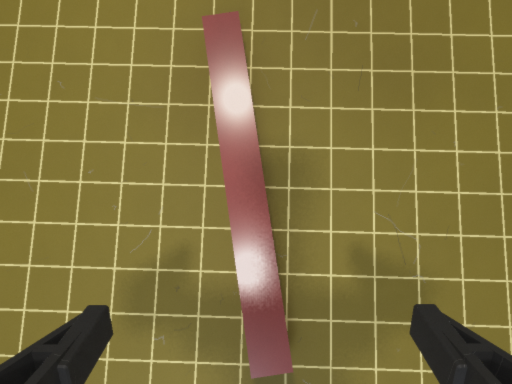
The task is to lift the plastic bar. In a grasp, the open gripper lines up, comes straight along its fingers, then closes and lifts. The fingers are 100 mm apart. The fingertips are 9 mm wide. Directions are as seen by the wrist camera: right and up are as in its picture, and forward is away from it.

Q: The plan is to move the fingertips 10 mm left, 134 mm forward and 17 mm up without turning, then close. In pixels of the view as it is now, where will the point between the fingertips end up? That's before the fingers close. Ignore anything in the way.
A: (244, 226)

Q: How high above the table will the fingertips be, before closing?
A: 8 mm

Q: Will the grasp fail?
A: No
